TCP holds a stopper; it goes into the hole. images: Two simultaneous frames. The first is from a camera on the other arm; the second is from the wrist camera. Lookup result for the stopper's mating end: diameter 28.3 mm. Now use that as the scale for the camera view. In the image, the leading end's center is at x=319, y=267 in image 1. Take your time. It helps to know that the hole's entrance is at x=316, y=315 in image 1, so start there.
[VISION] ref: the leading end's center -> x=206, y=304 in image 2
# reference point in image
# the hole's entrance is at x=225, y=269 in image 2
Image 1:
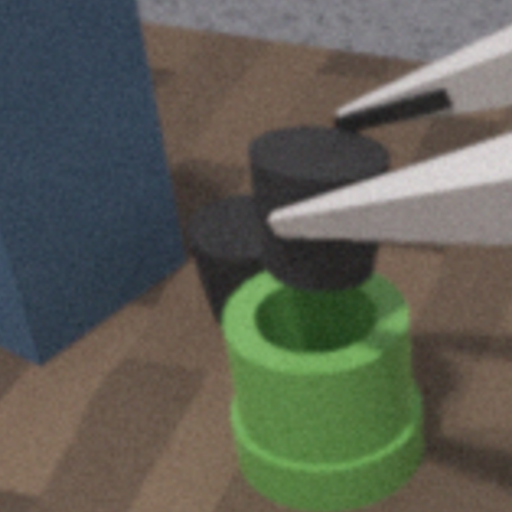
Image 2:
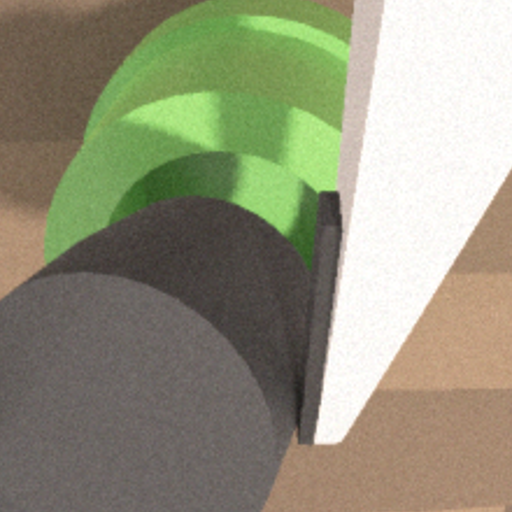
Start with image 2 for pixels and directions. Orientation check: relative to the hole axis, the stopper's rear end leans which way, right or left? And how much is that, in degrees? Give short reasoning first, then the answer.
Leading end at x=206, y=304
20 mm back along its center line: x=135, y=397
If it were straight, that would be at x=174, y=405
The difference has a component of 39.7 px left
At about 10.99 px/mm, that's 39.7 / 10.99 = 3.6 mm
Its rear end leans asin(3.6 / 20) = 10° that way, so its leading end points right
=> 10 deg left
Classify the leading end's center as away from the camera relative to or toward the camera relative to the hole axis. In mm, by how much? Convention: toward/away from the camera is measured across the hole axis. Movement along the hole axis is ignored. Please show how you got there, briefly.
Image 2: leading end at x=206, y=304, hole at x=225, y=269
Image 1: leading end at x=319, y=267, hole at x=316, y=315
Let g be the gap along the axis, d the offset away from image 2's camera, and s the offset to the right in image 2
s ≈ -0.7 mm
In image 2 it looks 4.1 mm out along the axis: 0.45 g + 0.89 d + 0.01 s = 4.1
In image 1 it looks 10.2 mm out along the axis: 0.81 g + 0.41 d - 0.41 s = 10.2
Solving: g = 13.3 mm, d = -2.1 mm
=> 2.1 mm toward
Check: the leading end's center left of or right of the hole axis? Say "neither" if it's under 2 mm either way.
neither
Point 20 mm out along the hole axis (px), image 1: x=307, y=238
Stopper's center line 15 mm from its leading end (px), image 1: x=319, y=201
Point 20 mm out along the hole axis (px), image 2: x=198, y=354
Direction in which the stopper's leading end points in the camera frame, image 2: [0.32, -0.59, 0.74]
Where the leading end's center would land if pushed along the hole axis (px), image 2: x=224, y=251
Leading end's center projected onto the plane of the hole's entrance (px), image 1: x=325, y=317
